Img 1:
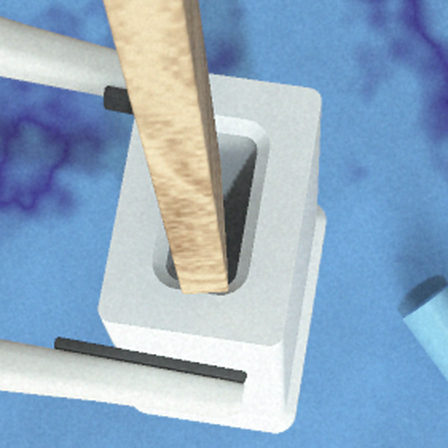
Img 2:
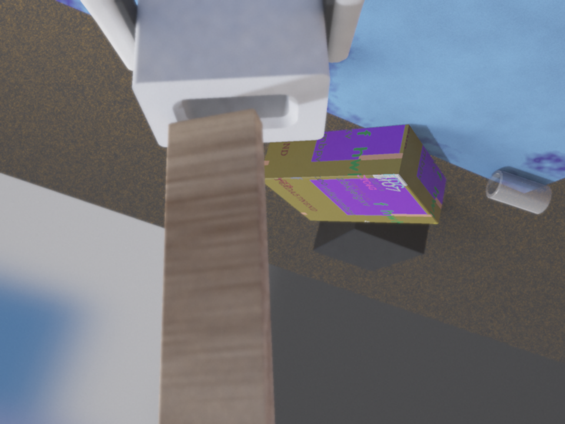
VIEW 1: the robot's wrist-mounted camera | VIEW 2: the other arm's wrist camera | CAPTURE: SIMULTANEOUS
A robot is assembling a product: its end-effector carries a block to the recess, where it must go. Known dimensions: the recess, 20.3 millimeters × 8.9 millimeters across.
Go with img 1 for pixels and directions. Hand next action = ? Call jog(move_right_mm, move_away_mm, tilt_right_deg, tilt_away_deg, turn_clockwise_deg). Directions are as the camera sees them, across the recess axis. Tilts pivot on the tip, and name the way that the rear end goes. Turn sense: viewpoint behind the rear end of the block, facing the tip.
jog(1.8, 3.6, 0, 0, 13)
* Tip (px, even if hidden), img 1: (201, 228)
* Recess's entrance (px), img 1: (211, 203)
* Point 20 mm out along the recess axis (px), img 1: (201, 142)
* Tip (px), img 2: (215, 122)
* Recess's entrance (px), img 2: (236, 114)
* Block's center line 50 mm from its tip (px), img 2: (216, 401)
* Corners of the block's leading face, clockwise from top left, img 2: (170, 122), (252, 108), (260, 121), (181, 134)
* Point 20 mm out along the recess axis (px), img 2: (238, 211)
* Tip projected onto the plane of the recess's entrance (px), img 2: (215, 114)
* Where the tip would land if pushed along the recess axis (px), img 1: (202, 232)

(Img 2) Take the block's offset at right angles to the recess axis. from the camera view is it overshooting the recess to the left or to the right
to the left
